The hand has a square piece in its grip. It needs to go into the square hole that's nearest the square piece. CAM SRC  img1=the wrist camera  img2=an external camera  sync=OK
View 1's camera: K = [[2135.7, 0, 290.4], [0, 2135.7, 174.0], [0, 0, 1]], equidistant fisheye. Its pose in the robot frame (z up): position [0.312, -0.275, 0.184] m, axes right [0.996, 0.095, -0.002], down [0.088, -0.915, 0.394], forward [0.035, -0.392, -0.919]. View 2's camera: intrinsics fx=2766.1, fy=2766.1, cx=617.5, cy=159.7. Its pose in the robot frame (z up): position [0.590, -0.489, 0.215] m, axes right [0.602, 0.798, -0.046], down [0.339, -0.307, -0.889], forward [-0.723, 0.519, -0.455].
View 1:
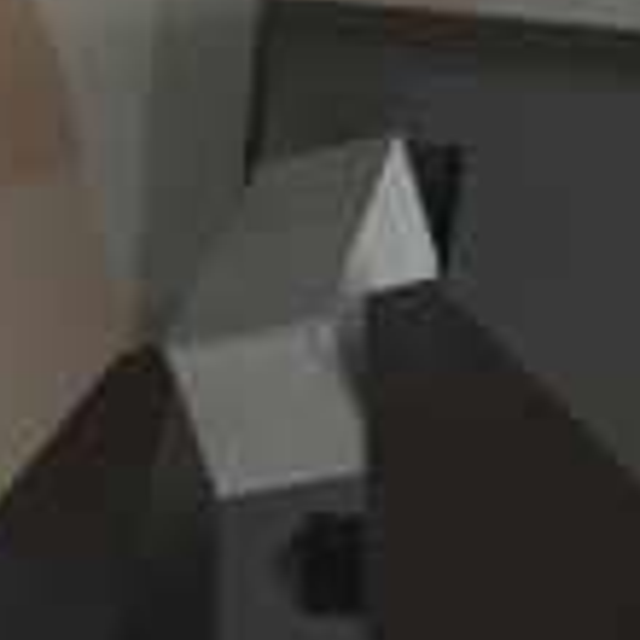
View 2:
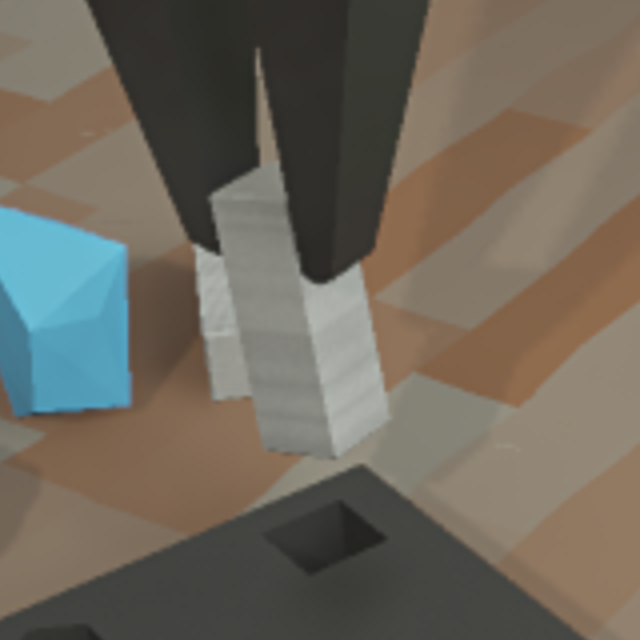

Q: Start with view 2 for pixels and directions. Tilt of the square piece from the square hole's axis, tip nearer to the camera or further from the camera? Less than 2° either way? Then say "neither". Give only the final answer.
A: Nearer
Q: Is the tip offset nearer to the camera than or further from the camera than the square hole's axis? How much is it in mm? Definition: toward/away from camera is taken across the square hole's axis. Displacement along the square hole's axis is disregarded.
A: Further, 6 mm
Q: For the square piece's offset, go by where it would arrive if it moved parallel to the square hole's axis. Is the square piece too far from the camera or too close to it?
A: Too far from the camera, by 6 mm.
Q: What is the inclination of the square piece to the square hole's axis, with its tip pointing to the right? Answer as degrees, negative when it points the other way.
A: 5
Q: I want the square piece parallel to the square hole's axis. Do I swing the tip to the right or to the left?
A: Left
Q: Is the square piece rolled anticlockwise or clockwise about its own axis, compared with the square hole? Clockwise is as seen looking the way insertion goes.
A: Anticlockwise
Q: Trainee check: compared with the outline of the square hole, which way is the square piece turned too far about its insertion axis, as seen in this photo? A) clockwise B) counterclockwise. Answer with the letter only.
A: B
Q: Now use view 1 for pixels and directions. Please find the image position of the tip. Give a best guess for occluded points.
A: (350, 209)
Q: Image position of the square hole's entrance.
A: (388, 204)
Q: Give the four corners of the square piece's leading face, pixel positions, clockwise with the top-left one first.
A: (270, 164), (395, 136), (431, 255), (307, 281)
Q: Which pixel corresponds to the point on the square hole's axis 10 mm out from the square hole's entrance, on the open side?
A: (393, 253)
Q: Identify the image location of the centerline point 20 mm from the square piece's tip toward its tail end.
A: (308, 314)
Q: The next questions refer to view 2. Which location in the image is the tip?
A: (327, 437)
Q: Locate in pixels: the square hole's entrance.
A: (324, 536)
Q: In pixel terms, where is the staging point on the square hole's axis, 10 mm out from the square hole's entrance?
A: (317, 471)
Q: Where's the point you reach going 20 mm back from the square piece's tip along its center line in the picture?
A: (298, 293)
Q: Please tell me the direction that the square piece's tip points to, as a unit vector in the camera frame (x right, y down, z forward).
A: [0.15, 0.94, 0.32]
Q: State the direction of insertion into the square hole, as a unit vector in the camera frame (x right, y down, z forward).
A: [0.05, 0.89, 0.45]
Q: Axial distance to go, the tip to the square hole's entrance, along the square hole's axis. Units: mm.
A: 11 mm
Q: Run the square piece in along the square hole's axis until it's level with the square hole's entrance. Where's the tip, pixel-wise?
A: (335, 511)
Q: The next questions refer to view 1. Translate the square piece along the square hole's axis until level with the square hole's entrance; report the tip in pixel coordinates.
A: (347, 156)
